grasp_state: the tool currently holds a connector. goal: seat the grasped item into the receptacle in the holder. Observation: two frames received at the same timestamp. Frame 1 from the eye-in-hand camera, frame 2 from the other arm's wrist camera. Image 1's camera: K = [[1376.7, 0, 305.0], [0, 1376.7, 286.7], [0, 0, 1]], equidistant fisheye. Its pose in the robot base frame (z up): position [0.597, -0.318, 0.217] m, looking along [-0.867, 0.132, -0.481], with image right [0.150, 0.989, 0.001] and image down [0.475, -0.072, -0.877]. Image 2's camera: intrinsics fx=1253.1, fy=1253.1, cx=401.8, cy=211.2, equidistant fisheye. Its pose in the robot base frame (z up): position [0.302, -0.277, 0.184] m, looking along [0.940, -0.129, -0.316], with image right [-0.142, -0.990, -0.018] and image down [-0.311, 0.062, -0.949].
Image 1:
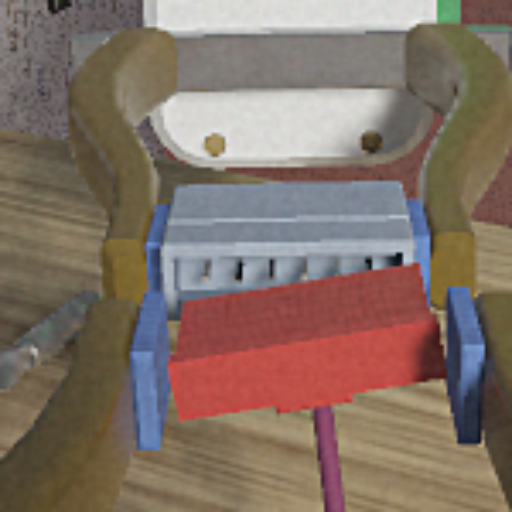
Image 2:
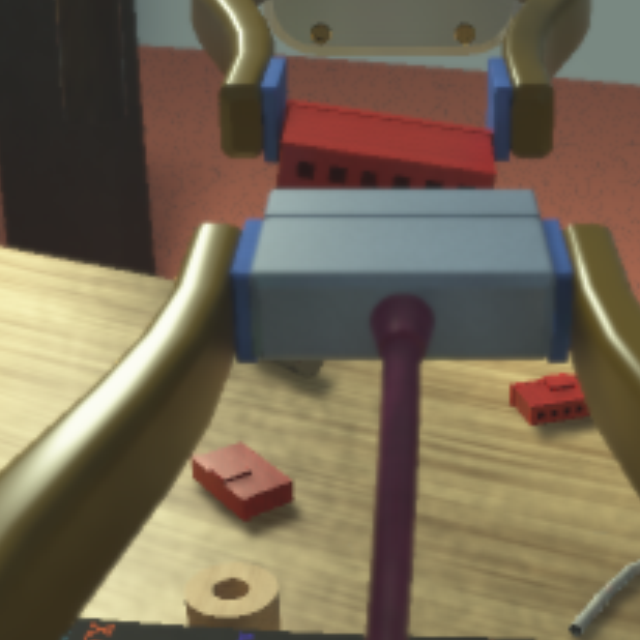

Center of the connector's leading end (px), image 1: [306, 306]
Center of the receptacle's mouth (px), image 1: [288, 282]
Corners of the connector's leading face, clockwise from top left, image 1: [184, 300], [419, 261], [427, 312], [195, 350]
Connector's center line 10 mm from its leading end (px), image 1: [306, 343]
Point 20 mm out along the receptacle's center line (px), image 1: [287, 352]
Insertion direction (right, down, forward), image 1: [-0.01, -0.40, 0.92]
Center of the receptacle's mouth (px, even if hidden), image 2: [402, 228]
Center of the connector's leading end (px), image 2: [385, 182]
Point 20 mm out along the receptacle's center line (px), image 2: [402, 168]
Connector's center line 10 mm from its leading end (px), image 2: [386, 154]
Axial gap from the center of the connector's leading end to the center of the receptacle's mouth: 11.0 mm
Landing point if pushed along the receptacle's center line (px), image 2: [384, 216]
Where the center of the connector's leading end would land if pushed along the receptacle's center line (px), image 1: [305, 270]
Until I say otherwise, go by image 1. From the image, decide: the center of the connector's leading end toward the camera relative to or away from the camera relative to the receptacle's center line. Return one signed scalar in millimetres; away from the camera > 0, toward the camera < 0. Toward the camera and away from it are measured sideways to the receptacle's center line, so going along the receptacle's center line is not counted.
-1.7
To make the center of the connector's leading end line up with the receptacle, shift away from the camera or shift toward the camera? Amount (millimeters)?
Away, 1.7 mm
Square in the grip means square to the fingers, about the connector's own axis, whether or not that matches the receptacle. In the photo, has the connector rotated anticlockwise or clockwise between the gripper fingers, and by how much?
It has rotated 9° anticlockwise between the fingers.
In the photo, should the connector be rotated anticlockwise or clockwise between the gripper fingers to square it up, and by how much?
It should be rotated 9° clockwise between the fingers.
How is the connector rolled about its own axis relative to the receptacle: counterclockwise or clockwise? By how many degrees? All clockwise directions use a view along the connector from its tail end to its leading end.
Counterclockwise, 9°
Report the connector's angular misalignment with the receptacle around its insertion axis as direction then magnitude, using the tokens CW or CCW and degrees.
CCW 9
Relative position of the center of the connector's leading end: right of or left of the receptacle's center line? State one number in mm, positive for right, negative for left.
2.1
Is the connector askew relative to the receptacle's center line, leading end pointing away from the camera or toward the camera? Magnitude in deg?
0°
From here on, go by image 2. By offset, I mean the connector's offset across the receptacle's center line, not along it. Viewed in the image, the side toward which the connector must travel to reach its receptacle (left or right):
Right
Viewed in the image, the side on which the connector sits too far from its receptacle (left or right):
Left
